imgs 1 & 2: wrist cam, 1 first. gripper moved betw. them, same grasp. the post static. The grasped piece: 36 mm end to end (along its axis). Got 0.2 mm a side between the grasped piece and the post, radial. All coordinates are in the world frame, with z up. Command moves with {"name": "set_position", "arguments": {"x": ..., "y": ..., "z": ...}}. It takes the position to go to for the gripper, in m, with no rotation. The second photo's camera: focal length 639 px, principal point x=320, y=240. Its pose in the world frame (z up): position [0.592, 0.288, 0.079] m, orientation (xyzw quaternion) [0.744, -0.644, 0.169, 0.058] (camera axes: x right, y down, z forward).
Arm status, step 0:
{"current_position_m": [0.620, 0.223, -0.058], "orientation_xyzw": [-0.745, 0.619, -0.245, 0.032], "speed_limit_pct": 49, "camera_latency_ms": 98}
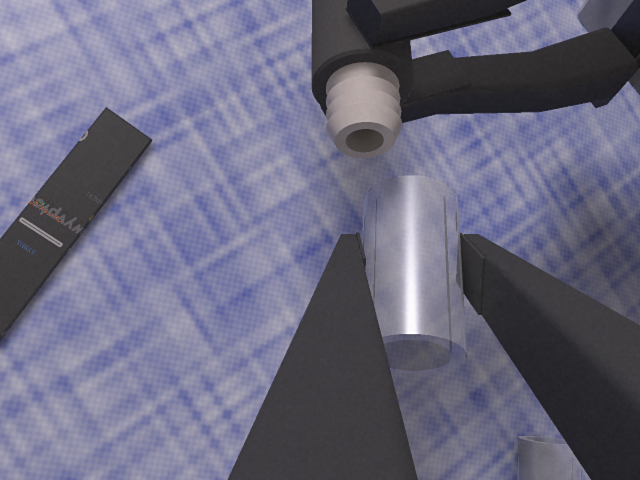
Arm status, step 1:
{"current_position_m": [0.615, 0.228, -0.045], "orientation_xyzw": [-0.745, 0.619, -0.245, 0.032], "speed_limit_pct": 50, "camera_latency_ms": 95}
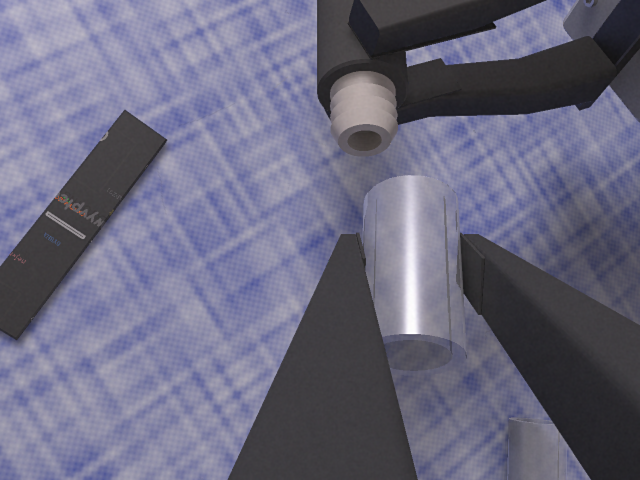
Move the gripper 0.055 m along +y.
{"name": "set_position", "arguments": {"x": 0.615, "y": 0.283, "z": -0.045}}
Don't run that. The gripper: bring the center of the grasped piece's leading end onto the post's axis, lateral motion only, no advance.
{"name": "set_position", "arguments": {"x": 0.617, "y": 0.241, "z": -0.040}}
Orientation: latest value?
[-0.745, 0.619, -0.245, 0.032]
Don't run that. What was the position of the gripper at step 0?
[0.620, 0.223, -0.058]
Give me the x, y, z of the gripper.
[0.615, 0.228, -0.045]
